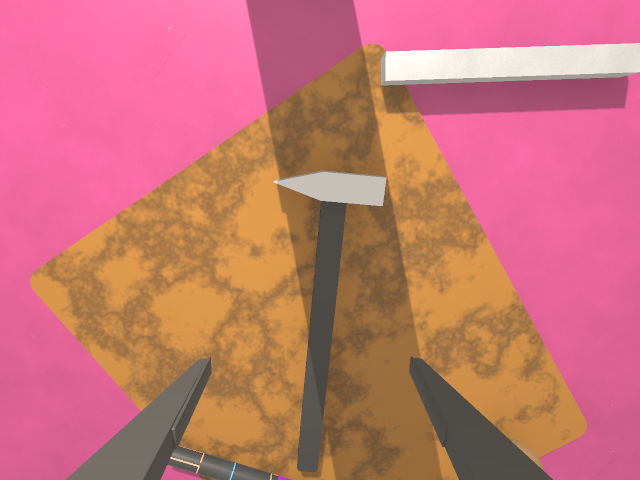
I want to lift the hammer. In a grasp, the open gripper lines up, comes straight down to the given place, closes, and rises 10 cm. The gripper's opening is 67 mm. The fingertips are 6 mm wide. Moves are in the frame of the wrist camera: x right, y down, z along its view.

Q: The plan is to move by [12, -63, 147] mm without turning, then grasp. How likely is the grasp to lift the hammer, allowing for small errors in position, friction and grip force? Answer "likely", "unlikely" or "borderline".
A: likely
